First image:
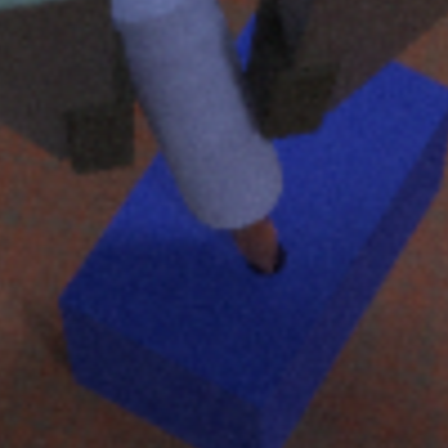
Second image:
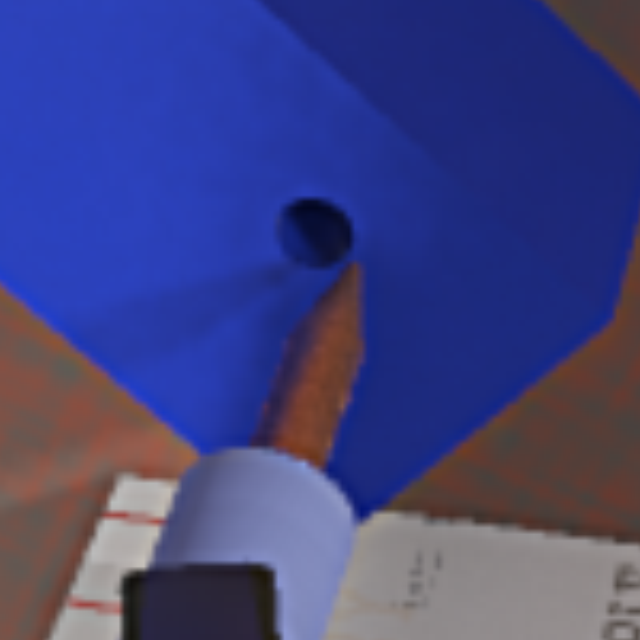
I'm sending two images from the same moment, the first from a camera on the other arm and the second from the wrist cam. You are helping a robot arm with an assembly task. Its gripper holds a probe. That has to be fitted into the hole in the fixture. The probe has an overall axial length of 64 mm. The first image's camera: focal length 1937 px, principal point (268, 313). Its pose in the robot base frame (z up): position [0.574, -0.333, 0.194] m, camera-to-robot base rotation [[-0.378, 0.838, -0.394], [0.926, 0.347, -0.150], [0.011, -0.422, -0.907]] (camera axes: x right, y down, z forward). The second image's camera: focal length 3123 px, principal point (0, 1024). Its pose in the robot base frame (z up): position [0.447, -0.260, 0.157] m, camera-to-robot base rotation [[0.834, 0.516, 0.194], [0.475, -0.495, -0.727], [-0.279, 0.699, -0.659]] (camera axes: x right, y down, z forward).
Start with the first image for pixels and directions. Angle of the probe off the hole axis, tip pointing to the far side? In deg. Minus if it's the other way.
0
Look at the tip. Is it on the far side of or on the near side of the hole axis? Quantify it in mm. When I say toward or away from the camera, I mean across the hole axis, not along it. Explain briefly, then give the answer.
The first image: tip at (270, 270), hole at (265, 257)
The second image: tip at (354, 265), hole at (314, 233)
Let g be the gap along the axis, d the offset away from the first image's camera, and s the offset to the right in the first image
s ≈ 0.5 mm
In the first image it looks -1.5 mm out along the axis: 0.45 g + 0.89 d = -1.5
In the second image it looks 0.9 mm out along the axis: 0.55 g + 0.09 d - 0.83 s = 0.9
Solving: g = 2.9 mm, d = -3.2 mm
Final answer: 3.2 mm to the near side
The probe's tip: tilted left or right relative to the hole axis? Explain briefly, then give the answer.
Tip at (270, 270)
50 mm back along its center line: (171, 40)
If it were straight, that would be at (276, 37)
The difference has a component of 104.8 px left
At about 10.5 px/mm, that's 104.8 / 10.5 = 10.0 mm
Its tail end leans asin(10.0 / 50) = 12° that way, so its tip points right
Final answer: Right
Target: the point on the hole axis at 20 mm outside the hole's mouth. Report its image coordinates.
(267, 176)
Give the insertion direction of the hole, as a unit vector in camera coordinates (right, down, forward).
[-0.01, 0.42, 0.91]
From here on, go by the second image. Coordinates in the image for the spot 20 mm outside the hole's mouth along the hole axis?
(242, 412)
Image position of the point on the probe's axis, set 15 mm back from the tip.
(293, 437)
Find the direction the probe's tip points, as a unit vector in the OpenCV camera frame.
[0.30, -0.81, 0.50]
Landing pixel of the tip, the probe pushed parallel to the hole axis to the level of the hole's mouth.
(364, 240)
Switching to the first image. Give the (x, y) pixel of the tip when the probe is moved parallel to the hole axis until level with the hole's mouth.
(269, 281)
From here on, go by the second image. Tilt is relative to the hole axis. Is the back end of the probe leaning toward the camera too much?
No
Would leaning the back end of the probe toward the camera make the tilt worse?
No
